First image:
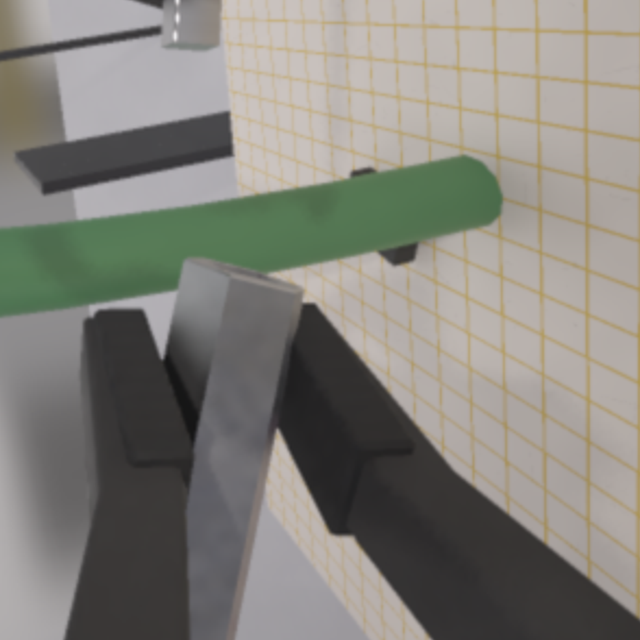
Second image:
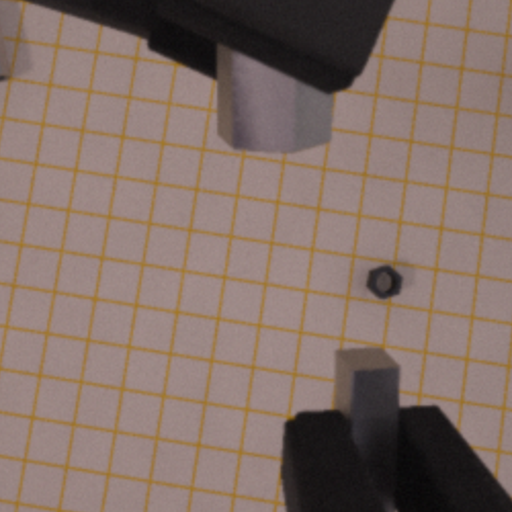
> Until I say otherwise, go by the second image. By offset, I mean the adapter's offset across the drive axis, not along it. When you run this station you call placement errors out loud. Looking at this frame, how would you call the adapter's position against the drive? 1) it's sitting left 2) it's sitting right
1

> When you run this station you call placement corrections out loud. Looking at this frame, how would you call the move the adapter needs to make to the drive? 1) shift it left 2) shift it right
2

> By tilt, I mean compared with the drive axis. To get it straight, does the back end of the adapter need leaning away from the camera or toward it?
Away from the camera

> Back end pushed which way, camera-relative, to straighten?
Away from the camera.

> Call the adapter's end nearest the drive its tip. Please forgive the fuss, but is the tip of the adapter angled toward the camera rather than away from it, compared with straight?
No

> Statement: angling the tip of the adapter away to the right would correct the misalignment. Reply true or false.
true

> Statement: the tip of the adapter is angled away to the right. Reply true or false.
false

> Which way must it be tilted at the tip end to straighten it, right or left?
right

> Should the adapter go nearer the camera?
Yes
